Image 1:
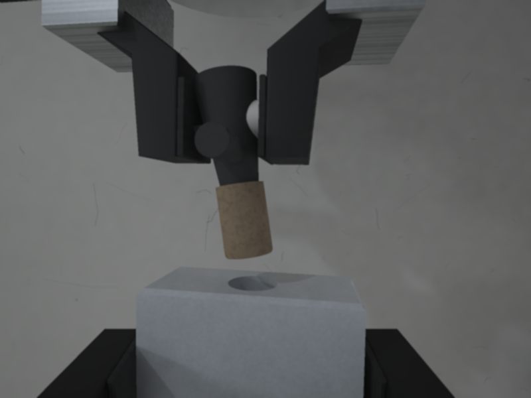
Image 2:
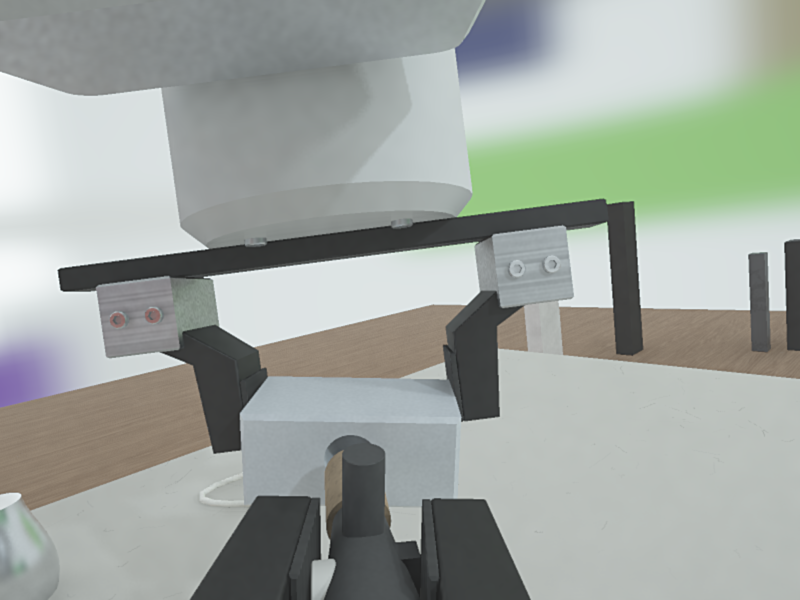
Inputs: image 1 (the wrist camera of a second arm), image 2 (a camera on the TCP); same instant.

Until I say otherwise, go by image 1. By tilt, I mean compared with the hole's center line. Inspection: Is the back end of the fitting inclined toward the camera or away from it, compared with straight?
The back end is inclined 3° away from the camera.
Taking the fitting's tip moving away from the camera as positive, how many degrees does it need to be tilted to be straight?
3°
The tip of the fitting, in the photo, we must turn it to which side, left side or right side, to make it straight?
left
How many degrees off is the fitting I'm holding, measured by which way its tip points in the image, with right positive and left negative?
9°
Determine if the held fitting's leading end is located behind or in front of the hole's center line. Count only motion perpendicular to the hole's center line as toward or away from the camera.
in front
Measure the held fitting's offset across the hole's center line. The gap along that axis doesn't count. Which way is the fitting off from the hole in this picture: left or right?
left
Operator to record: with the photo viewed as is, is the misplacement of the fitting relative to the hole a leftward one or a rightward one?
Leftward
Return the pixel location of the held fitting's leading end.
[249, 254]
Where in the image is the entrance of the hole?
[253, 282]
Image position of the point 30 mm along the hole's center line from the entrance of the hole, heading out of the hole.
[256, 154]
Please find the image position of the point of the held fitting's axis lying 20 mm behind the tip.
[237, 168]
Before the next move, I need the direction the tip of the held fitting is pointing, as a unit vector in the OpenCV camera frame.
[0.14, 0.99, -0.01]
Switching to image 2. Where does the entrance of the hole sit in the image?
[351, 460]
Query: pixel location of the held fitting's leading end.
[352, 472]
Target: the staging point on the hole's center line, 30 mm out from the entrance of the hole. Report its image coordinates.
[332, 559]
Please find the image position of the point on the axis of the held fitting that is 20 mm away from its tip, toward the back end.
[361, 539]
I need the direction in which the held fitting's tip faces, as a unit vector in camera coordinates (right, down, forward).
[-0.17, -0.20, 0.97]
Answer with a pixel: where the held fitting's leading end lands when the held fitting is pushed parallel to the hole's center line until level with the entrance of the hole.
[355, 454]
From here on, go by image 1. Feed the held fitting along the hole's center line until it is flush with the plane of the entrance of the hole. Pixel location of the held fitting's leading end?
[248, 284]
